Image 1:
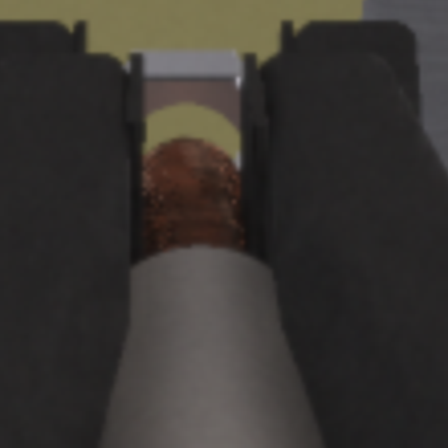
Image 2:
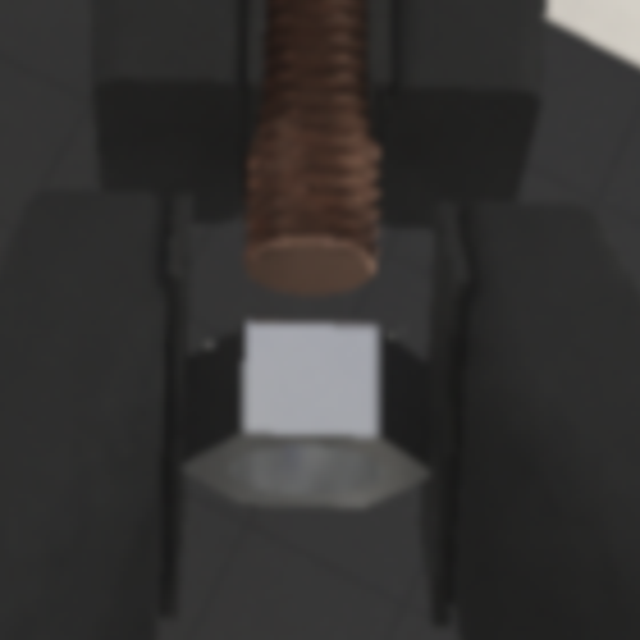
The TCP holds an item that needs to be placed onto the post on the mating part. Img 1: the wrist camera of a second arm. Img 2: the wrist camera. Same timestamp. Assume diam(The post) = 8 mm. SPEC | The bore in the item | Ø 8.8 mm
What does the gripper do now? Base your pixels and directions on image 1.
It's lined up and straight, so guide it straight on.
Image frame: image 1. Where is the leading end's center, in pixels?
(185,162)
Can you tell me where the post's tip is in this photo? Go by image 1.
(187,188)
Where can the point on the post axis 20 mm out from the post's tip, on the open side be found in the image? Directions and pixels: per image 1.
(181,102)
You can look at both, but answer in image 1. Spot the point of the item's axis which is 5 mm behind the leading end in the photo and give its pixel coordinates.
(183,140)
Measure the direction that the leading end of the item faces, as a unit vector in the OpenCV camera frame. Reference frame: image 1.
[0.00, 0.34, -0.94]
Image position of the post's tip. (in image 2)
(310,271)
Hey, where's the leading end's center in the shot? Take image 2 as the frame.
(308,360)
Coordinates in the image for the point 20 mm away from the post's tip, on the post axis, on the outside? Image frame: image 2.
(304,597)
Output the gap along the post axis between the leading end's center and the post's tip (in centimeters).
0.56 cm
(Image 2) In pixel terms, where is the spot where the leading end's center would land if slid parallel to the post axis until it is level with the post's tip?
(310,271)
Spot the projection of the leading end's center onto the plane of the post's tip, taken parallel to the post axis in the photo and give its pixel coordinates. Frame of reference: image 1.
(187,188)
